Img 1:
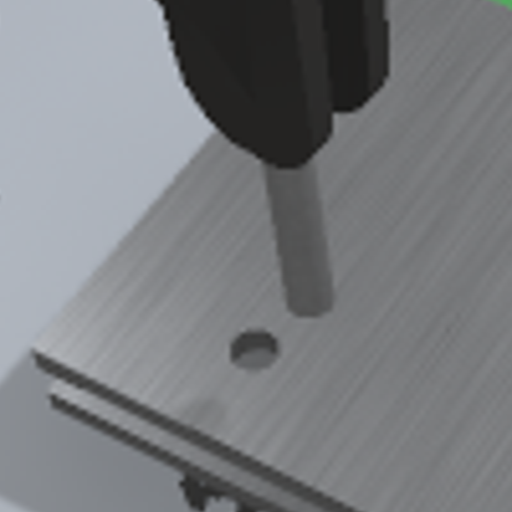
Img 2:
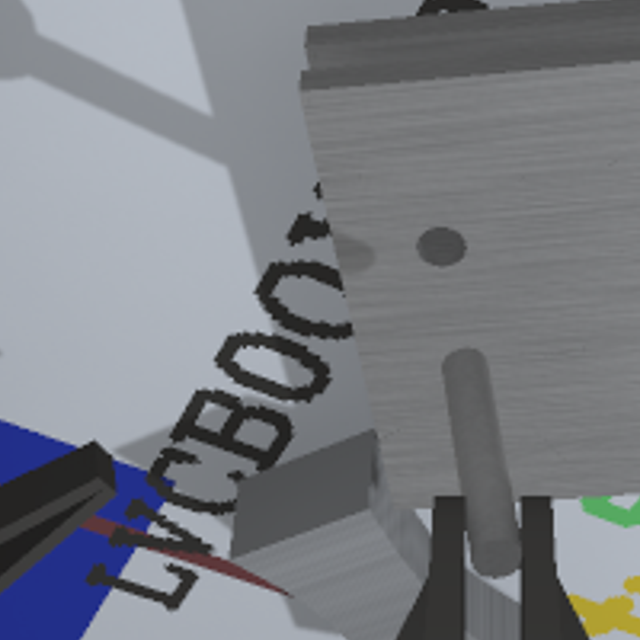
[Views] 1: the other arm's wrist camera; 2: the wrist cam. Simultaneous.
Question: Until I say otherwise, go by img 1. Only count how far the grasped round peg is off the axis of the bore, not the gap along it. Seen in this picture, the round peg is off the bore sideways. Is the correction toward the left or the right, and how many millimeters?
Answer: Toward the left, 6.2 mm
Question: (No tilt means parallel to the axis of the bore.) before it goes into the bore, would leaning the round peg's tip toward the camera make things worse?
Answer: yes
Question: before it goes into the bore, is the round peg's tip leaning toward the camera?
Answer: yes
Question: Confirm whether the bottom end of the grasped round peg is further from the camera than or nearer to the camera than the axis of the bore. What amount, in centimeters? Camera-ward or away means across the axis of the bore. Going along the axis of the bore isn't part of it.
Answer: Nearer, 0.31 cm
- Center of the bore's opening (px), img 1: (254,350)
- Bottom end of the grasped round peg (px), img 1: (310,300)
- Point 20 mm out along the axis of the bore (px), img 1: (228,222)
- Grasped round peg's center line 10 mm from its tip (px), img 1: (298,220)
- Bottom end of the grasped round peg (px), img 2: (465,367)
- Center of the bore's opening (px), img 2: (441,247)
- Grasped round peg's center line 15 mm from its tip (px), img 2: (481,463)
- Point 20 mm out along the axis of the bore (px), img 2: (437,385)
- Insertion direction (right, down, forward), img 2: [0.00, -0.78, 0.63]
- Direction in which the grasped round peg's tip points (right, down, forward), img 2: [-0.11, -0.69, 0.71]
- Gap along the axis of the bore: 1.06 cm
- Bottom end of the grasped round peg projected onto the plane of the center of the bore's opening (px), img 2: (466,296)
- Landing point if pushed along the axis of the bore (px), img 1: (320,365)
